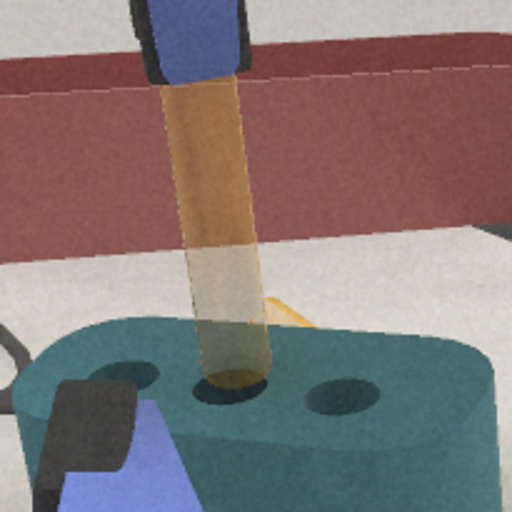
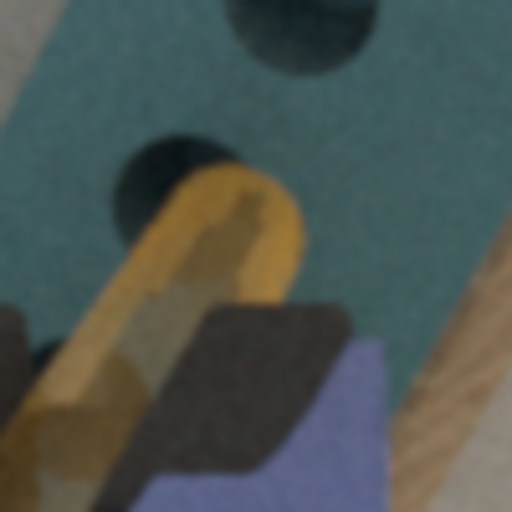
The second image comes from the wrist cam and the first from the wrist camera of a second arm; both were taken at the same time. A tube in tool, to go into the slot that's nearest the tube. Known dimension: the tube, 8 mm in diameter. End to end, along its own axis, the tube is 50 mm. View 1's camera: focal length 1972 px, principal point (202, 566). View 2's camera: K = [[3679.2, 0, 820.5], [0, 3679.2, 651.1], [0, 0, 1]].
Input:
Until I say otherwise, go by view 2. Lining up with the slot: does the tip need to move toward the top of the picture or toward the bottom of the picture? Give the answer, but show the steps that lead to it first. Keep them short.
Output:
Tip at (235, 232), slot at (187, 208)
Gap along the axis ≈ 0.2 mm
Pushed straight in, it lands at (235, 232)
Its miss has a component of 23.3 px toward the bottom of the picture
Scale that way ≈ 17.3 px/mm
Offset = 23.3 / 17.3 = 1.3 mm
So: up
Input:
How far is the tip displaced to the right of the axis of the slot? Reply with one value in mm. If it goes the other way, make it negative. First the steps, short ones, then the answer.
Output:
Tip at (235, 232), slot at (187, 208)
Gap along the axis ≈ 0.2 mm
Pushed straight in, it lands at (235, 232)
Its miss has a component of 46.8 px to the right
Scale that way ≈ 17.62 px/mm
Offset = 46.8 / 17.62 = 2.7 mm
So: 2.7
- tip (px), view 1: (238, 373)
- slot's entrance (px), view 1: (229, 387)
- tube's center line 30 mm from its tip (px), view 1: (203, 125)
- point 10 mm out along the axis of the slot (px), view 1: (218, 307)
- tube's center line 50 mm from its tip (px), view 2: (79, 487)
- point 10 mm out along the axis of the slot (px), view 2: (160, 249)
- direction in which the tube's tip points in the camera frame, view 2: [-0.01, -0.33, 0.94]
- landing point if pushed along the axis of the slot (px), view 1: (238, 374)
